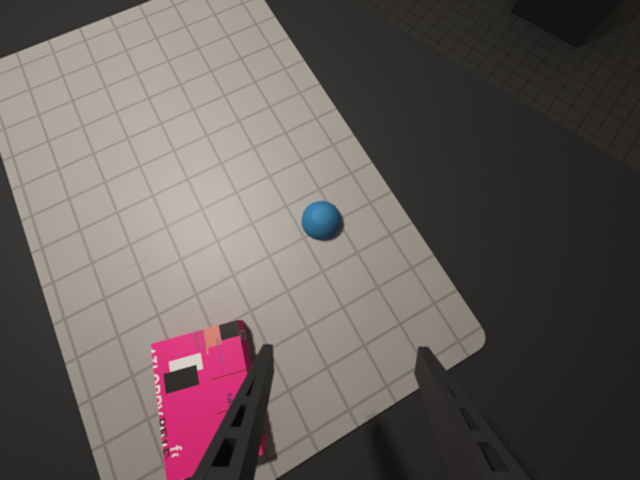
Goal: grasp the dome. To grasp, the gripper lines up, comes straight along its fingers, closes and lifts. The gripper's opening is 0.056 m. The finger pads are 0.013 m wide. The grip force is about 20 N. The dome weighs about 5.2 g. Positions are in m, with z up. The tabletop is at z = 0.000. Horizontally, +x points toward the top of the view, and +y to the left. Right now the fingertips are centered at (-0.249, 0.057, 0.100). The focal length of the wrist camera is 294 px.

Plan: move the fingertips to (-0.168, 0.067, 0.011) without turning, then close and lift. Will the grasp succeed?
No
